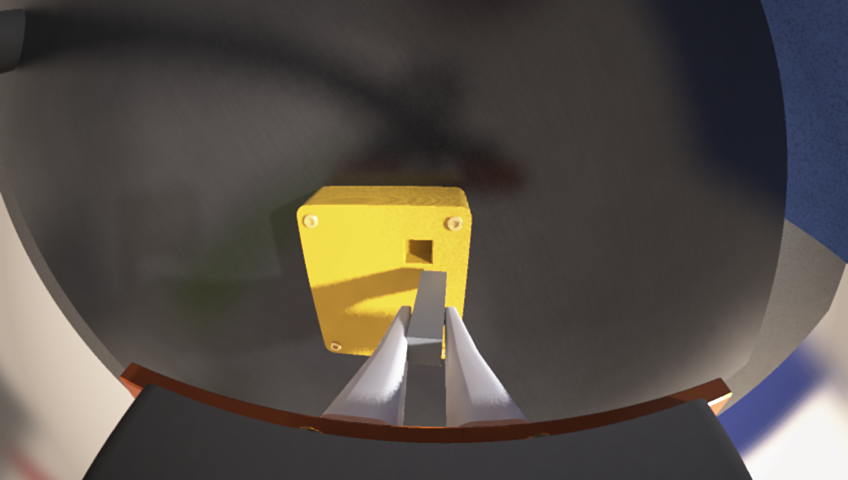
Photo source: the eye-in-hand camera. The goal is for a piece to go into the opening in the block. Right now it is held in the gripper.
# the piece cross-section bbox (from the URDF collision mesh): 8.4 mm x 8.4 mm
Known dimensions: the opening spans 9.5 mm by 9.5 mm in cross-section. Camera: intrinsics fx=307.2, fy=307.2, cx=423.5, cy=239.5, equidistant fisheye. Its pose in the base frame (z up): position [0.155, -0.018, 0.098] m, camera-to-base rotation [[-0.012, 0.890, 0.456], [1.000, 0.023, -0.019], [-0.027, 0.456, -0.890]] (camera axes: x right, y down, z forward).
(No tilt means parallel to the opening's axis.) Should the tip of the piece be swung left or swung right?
It should be swung left.

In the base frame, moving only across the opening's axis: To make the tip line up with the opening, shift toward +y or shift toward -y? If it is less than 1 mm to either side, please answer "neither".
-y

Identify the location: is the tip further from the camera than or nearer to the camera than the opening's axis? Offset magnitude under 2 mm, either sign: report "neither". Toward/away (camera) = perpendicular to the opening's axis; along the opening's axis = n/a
further

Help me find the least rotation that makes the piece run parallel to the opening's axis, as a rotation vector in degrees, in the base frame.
[-4, 7, 0]

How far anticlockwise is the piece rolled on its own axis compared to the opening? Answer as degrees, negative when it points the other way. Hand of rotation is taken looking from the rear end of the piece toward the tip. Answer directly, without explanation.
0.0

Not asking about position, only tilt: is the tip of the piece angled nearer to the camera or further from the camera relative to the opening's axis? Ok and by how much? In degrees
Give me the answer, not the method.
further, 6.9°

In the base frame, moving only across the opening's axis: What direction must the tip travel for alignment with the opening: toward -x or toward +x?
-x

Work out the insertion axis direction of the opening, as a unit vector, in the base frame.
[0.00, 0.00, -1.00]

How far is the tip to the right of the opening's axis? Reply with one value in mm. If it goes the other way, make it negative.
5.8

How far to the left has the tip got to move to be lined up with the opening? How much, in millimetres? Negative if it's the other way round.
5.8
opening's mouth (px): (418, 252)
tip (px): (434, 281)
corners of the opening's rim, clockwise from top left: (404, 240), (432, 240), (431, 264), (404, 263)
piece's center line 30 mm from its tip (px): (426, 336)
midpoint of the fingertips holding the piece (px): (427, 312)
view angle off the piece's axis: 28.0°
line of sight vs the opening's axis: 29.6°
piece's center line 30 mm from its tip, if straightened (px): (434, 347)
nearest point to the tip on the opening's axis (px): (417, 263)
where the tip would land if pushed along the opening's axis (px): (434, 270)
